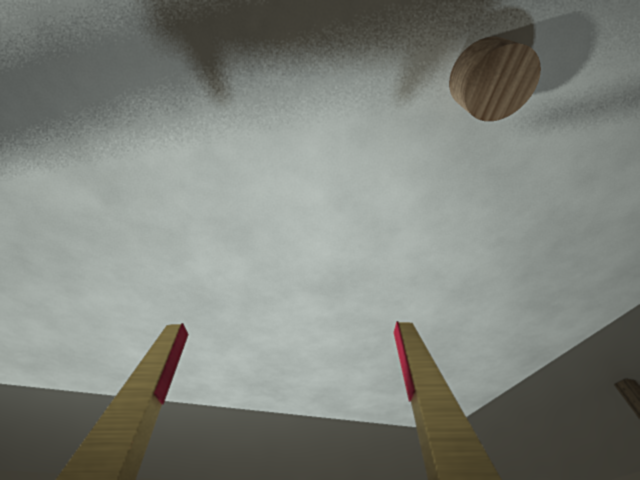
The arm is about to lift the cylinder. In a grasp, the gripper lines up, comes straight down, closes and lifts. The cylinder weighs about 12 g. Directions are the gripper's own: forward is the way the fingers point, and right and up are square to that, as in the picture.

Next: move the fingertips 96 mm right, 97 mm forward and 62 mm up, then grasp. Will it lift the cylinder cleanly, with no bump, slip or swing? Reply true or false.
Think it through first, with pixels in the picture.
Open fingertips: (412, 81) and (571, 81)
Their height above the table: 13 mm
Way in: clear.
The fingers overlap it by 9 mm from their tips.
Width at the pads: 32 mm
Once gripped, the pads press on it head-on.
Weight: about 12 g
Center of mass: (491, 79), 0 mm horizontally from the middle of where it's gripped
The pads can hold that.
Answer: true
